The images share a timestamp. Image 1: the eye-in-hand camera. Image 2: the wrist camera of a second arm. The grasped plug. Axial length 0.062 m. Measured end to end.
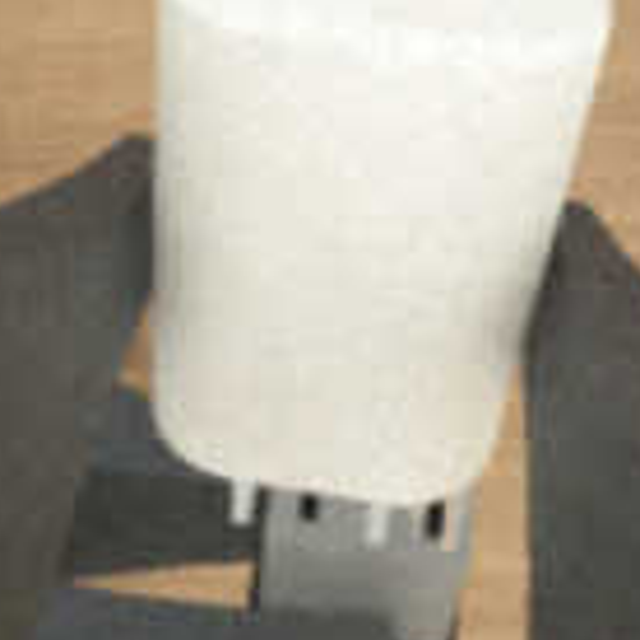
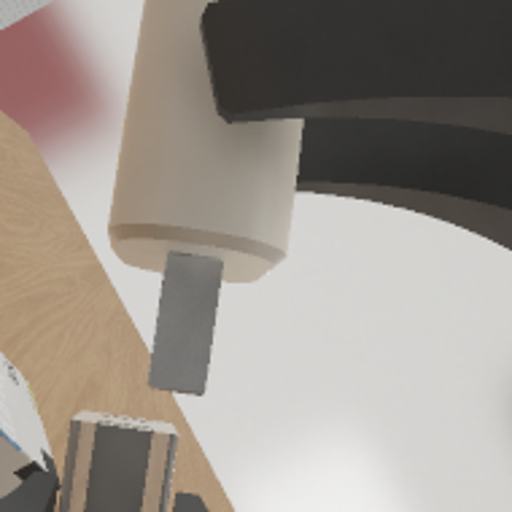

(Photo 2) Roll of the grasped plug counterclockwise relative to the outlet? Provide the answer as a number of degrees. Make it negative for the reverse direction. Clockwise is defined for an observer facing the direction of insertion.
0
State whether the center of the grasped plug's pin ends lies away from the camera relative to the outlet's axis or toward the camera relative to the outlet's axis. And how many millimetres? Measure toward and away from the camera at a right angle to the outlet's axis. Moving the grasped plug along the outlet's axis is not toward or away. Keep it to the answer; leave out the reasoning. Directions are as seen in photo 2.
6 mm toward
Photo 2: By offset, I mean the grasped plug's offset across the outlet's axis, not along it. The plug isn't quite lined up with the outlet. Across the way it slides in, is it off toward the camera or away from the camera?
toward
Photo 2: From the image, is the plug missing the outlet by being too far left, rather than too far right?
No
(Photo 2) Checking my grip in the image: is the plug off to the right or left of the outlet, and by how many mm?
Right, 5 mm
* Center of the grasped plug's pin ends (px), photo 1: (310, 508)
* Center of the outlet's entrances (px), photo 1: (373, 503)
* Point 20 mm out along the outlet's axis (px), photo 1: (399, 376)
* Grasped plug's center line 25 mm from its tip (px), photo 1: (335, 334)
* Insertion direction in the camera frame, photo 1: [-0.13, 0.79, 0.60]
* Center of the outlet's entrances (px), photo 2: (126, 421)
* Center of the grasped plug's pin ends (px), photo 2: (173, 391)
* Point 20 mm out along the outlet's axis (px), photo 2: (148, 265)
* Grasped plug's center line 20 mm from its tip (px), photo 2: (197, 226)
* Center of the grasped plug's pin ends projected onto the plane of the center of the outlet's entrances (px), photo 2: (167, 430)
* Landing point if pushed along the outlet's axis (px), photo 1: (306, 535)
